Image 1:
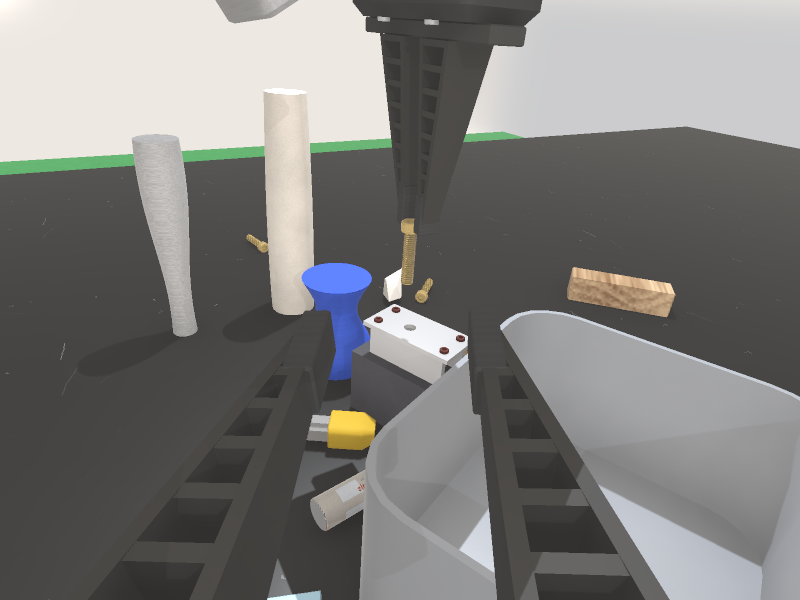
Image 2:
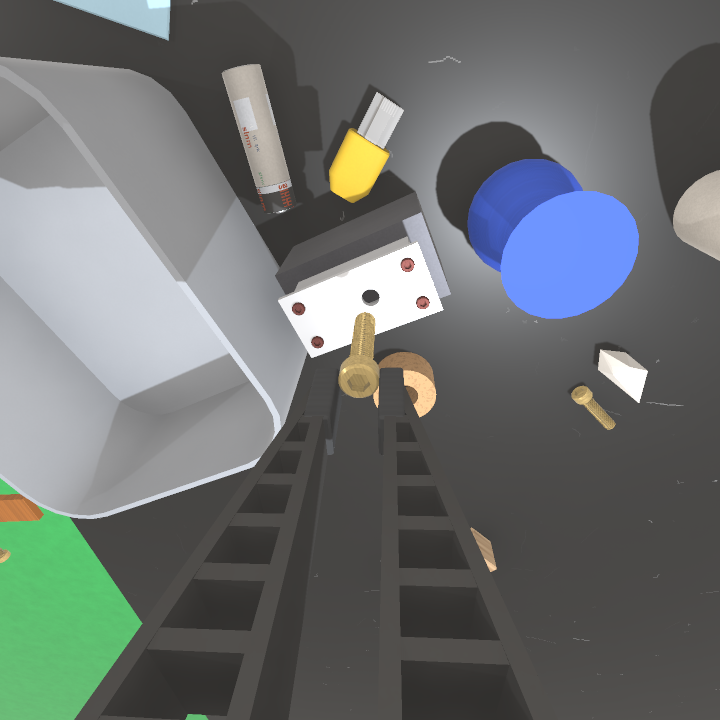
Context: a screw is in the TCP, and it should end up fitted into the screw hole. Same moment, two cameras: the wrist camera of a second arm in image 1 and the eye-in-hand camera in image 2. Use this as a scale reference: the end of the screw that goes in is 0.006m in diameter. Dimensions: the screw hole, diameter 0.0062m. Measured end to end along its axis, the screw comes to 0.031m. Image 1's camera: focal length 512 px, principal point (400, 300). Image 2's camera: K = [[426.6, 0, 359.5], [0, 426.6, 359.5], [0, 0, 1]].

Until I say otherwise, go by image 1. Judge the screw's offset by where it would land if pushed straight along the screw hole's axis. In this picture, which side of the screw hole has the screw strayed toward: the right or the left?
It has strayed toward the left.

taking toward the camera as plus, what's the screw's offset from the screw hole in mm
+2.8 mm

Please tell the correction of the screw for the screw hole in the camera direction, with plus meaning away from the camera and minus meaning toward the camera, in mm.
+2.8 mm
